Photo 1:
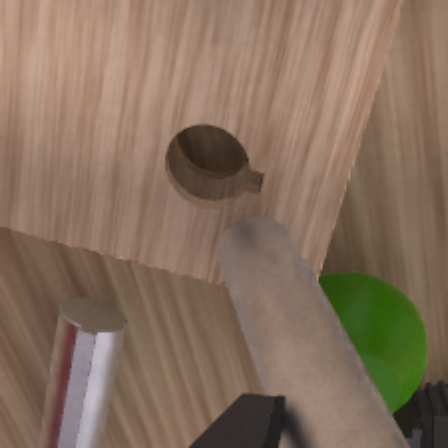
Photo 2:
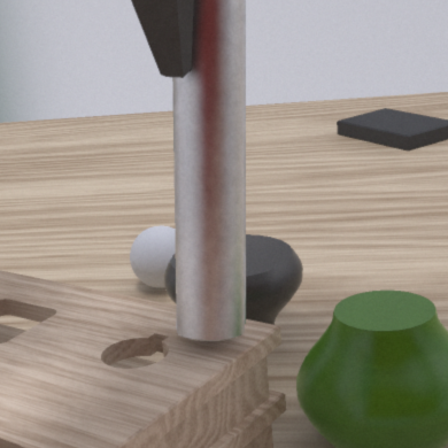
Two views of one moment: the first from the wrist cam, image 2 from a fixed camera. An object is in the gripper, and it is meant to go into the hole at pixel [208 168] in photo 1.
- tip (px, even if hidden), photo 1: [256, 252]
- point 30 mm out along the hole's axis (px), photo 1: [197, 231]
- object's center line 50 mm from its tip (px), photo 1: [320, 397]
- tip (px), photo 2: [210, 332]
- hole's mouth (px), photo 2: [134, 352]
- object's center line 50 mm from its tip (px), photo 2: [208, 98]
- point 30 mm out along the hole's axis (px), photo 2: [117, 222]
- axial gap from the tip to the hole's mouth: 2.1 mm
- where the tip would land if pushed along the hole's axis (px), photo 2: [211, 341]
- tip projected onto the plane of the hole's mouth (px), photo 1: [256, 248]
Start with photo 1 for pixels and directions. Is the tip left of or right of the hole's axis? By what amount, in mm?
right, 9.9 mm
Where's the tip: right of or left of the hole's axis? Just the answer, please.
right
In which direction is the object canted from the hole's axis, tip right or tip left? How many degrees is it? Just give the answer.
left, 11°
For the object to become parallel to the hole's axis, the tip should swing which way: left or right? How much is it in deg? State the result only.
right, 11°
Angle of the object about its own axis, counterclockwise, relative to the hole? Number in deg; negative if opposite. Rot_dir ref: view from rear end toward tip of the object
-6
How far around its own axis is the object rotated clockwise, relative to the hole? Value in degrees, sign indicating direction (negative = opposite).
6
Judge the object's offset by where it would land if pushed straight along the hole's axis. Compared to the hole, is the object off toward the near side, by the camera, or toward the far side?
Toward the far side, 13.6 mm.
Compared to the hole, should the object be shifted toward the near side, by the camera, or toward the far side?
Toward the near side, 13.6 mm.
